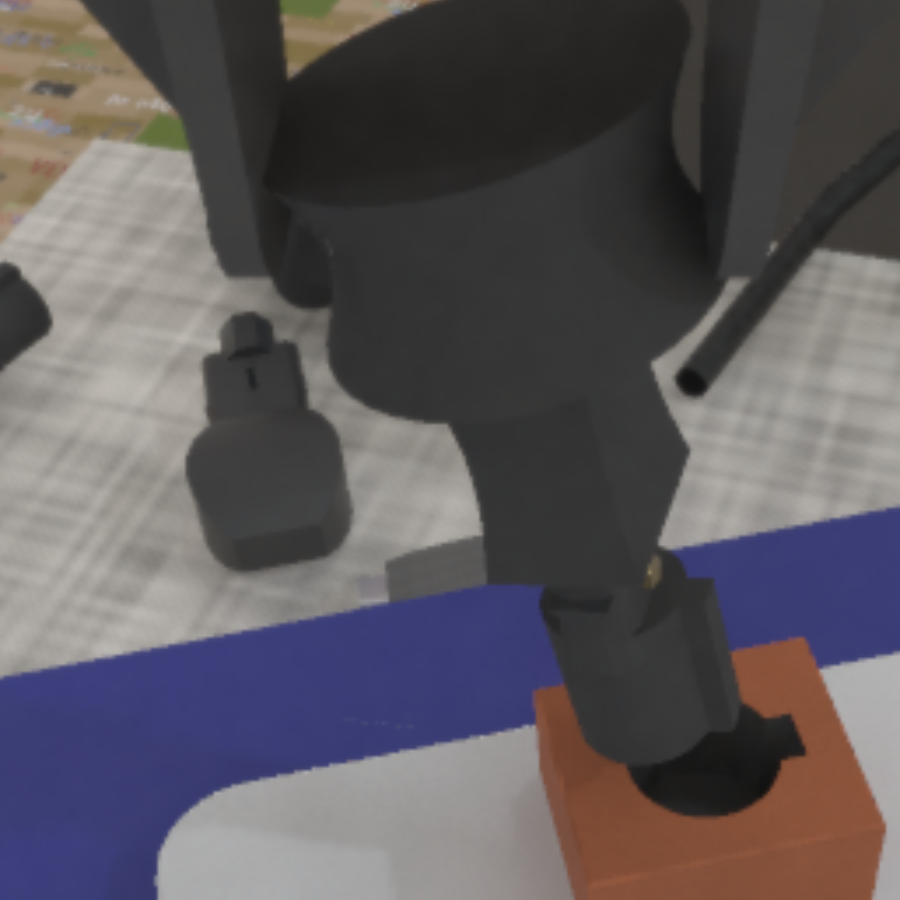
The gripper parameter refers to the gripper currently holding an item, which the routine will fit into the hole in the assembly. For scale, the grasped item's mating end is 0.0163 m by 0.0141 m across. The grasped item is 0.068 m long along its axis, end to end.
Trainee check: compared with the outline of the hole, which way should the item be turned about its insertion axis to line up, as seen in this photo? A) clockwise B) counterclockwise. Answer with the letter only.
B

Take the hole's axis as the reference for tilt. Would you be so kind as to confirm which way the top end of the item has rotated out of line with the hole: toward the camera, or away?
Away

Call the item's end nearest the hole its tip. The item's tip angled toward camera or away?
toward

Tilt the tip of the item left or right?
Left

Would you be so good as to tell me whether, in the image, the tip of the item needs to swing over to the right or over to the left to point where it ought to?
It needs to swing 12° over to the left.

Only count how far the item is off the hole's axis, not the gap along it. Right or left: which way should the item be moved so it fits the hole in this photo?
right

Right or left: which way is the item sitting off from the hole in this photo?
left
